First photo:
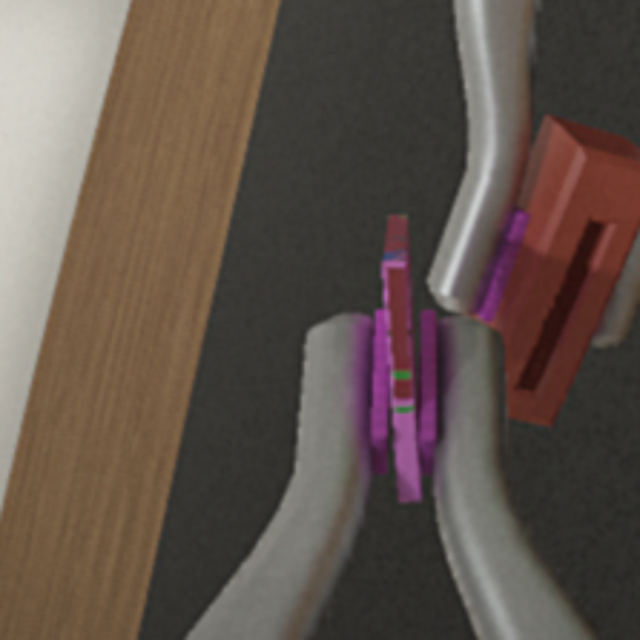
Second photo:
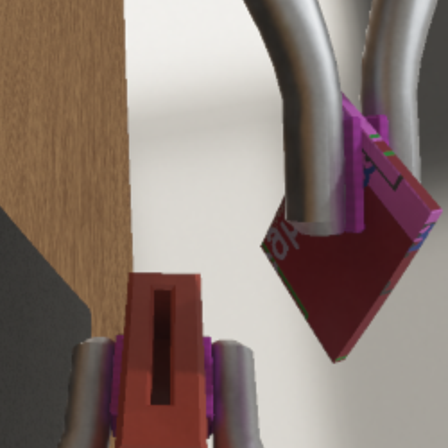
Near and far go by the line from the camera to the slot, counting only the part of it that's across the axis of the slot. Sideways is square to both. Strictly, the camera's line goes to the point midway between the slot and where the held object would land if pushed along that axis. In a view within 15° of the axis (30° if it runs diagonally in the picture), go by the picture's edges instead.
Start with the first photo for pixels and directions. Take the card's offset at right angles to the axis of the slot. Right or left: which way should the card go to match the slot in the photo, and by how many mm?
Right, 17.0 mm
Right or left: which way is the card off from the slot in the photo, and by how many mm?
Left, 17.0 mm
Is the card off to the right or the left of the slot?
It's off to the left.
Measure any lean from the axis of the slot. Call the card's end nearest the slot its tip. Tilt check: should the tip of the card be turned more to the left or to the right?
left
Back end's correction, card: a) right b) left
a
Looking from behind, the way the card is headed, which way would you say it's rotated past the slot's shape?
Counterclockwise.
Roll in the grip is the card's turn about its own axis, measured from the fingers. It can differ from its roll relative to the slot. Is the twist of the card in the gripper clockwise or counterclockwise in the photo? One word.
counterclockwise
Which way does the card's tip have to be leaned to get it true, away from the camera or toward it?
Toward
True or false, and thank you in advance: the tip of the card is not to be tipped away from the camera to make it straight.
True
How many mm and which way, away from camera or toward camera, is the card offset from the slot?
12.5 mm toward the camera.
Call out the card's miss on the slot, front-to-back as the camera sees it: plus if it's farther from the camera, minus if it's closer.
-12.5 mm
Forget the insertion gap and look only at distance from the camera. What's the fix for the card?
Move it away from the camera.
